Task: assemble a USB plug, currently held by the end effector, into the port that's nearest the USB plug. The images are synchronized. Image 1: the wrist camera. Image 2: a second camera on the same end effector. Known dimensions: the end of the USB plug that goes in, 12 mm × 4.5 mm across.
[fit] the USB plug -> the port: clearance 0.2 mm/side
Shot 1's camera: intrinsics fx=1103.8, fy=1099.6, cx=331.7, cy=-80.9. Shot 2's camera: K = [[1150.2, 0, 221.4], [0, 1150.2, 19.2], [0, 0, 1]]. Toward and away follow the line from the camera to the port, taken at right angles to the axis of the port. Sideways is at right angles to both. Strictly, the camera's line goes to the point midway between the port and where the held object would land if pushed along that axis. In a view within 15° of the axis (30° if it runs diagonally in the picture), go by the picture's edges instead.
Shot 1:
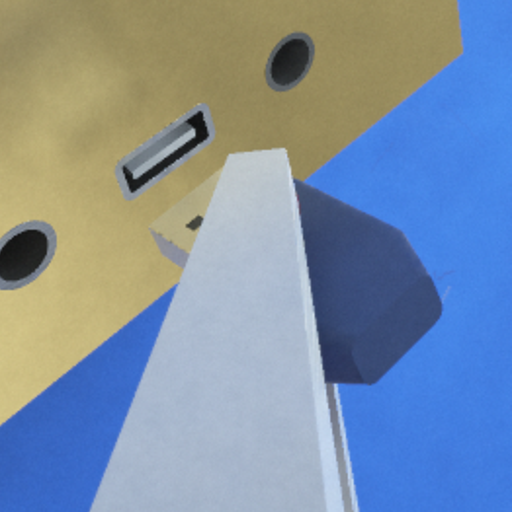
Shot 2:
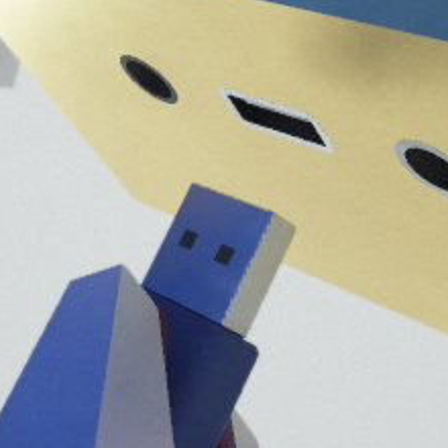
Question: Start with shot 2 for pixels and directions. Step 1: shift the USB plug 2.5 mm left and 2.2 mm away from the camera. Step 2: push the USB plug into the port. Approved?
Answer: Not yet. Tilt the USB plug's back end 10° left and 10° toward the camera, pivoting on its tip. Then make that move, and slide it straight in.
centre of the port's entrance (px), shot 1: x=166, y=151
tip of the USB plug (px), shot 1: x=195, y=207
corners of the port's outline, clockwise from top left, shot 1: x=120, y=166, x=201, y=109, x=209, y=136, x=130, y=194
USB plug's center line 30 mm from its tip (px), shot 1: x=361, y=306
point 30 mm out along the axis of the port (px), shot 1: x=332, y=279
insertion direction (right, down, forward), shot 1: [-0.68, -0.31, 0.66]
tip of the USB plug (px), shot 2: x=244, y=203
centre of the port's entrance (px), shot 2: x=275, y=119
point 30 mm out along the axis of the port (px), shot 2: x=105, y=352
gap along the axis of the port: 10.3 mm
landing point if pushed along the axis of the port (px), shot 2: x=299, y=127
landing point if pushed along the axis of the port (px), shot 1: x=144, y=166
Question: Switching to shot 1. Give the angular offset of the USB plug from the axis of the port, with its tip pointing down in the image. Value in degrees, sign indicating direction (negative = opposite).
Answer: +5
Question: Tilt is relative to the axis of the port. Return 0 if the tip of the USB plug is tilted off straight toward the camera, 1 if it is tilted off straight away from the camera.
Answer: 1
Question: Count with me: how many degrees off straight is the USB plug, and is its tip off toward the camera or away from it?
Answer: 13 degrees, away from the camera.
